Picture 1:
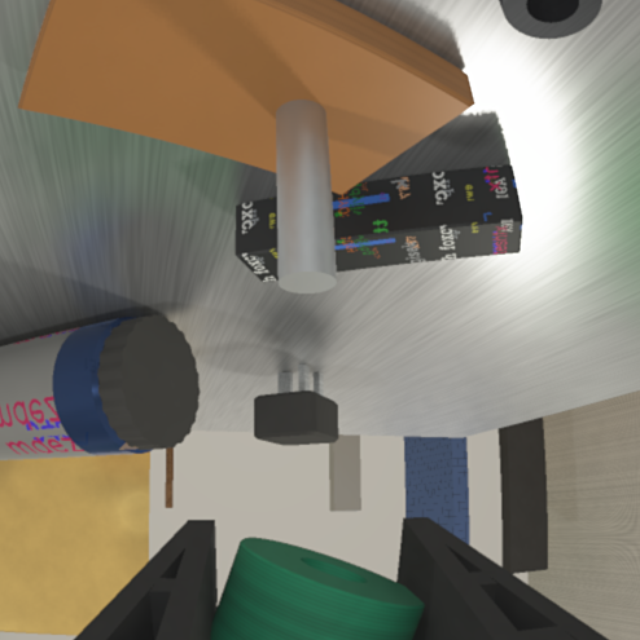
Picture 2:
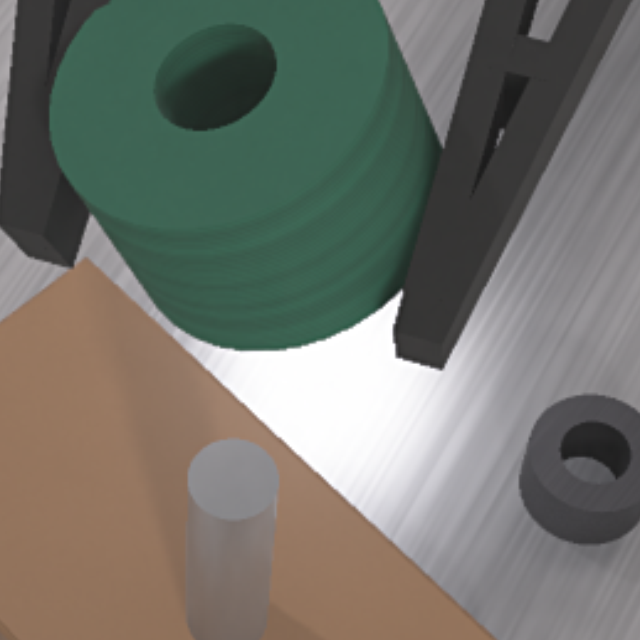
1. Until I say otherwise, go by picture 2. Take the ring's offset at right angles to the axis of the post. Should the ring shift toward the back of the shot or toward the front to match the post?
Toward the front

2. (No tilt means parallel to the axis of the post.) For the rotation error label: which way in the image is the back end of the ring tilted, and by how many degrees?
Left, 20°

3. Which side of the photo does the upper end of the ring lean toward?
The left.

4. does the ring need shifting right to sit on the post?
no

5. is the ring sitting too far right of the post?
yes
